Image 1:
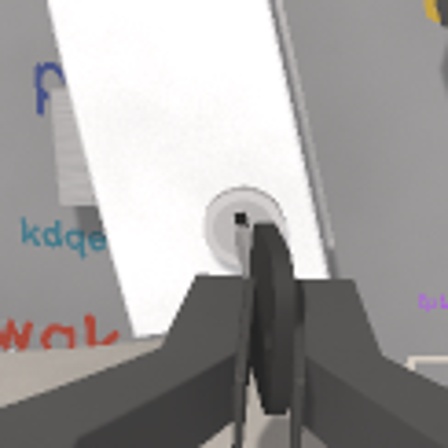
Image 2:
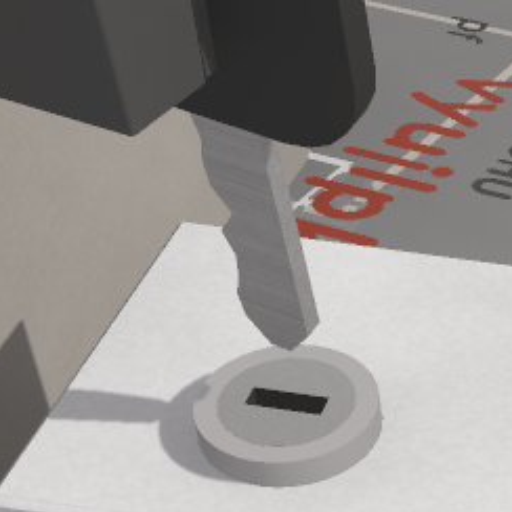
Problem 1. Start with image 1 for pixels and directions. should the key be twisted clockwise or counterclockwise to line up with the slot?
counterclockwise
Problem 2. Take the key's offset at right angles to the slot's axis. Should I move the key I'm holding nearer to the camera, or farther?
I should move it farther.
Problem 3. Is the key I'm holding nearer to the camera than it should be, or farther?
It's nearer than it should be.
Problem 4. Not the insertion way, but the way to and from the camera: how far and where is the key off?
0.9 mm too close to the camera
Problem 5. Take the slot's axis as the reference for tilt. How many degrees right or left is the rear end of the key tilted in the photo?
9° right.
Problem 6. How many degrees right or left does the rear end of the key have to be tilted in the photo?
9° left.
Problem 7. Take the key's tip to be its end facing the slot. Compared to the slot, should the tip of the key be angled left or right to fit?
Right.
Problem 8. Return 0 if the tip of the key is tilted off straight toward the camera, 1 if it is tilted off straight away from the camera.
1
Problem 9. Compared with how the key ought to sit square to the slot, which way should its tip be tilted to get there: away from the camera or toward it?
Toward it
